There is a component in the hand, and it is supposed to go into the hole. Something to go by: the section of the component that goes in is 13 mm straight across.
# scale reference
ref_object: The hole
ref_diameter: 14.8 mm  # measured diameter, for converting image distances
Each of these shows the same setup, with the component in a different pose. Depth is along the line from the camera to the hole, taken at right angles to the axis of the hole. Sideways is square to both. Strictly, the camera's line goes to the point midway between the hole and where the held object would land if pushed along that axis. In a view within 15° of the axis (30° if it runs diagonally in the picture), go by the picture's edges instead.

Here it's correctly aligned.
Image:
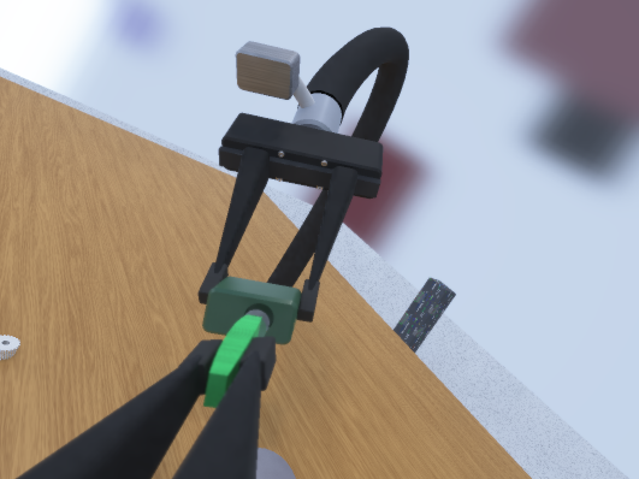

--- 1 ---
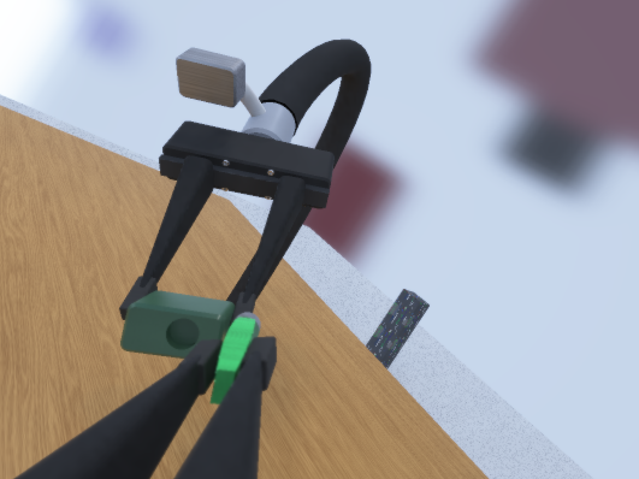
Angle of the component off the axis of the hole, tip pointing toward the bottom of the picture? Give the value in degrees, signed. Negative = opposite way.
0

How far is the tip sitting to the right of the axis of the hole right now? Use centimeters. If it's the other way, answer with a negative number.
2.95
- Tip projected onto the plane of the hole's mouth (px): [247, 324]
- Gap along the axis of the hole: 0.12 cm

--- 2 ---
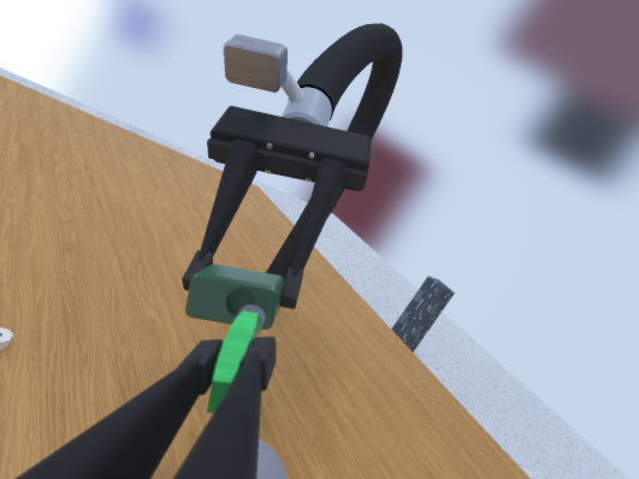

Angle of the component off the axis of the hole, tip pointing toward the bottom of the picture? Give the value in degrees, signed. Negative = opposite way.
-5

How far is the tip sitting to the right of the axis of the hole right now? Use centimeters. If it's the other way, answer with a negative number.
0.76
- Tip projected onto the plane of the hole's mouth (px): [255, 310]
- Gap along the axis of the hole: 1.11 cm

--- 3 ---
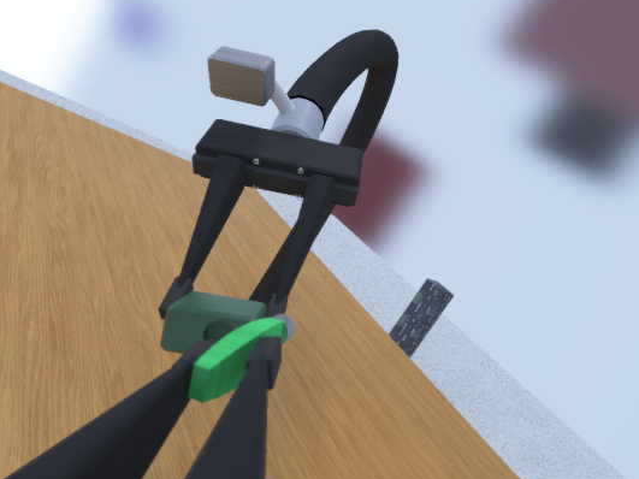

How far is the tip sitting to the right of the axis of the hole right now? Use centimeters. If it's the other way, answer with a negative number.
2.43
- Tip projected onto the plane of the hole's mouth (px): [283, 324]
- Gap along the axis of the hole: 0.31 cm

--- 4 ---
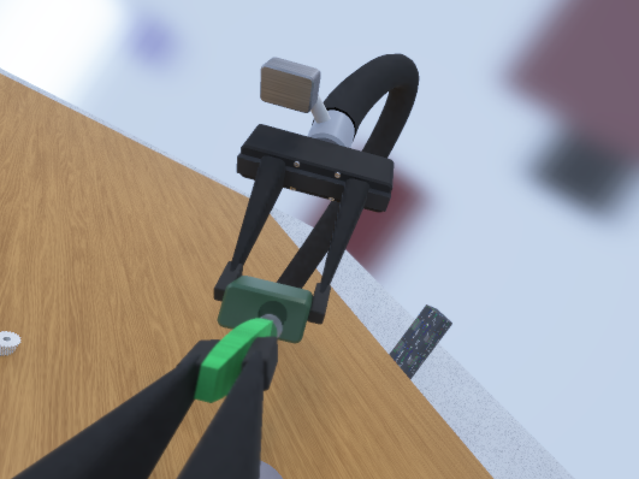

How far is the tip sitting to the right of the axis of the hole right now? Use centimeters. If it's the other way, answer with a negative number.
0.17
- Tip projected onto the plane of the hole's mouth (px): [273, 320]
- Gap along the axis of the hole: 1.18 cm

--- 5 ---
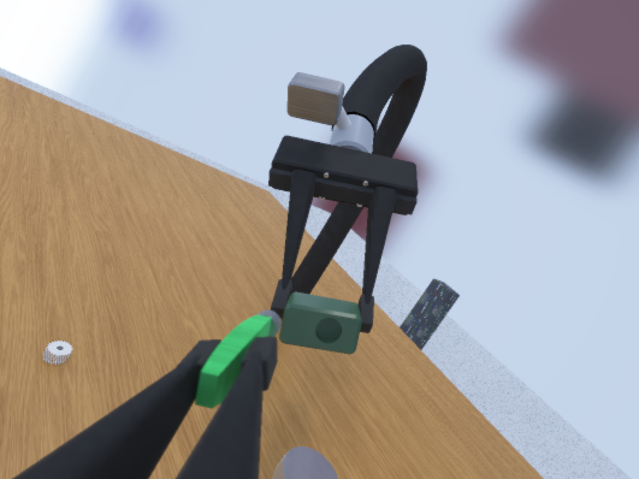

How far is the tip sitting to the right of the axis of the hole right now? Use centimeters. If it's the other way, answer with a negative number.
-3.14
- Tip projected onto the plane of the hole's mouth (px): [276, 305]
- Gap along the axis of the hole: 2.82 cm

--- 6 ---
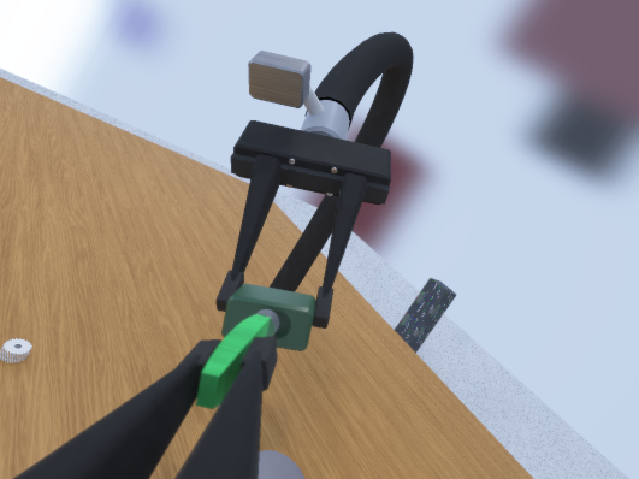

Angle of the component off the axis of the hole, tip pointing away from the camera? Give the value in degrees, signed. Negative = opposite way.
-3

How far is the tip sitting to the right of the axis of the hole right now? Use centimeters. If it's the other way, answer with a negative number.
-0.50
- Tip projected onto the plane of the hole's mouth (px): [270, 314]
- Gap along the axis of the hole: 1.10 cm

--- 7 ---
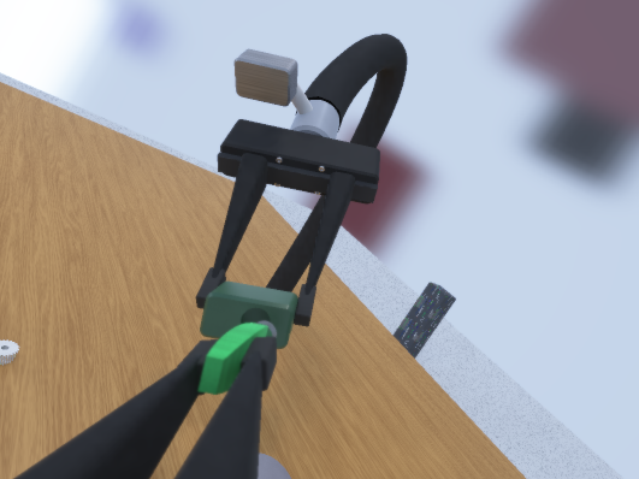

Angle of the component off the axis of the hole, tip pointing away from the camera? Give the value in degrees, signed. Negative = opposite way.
6

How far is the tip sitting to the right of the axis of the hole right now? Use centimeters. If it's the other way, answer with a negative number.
0.63
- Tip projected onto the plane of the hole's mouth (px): [266, 327]
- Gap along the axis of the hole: 0.96 cm
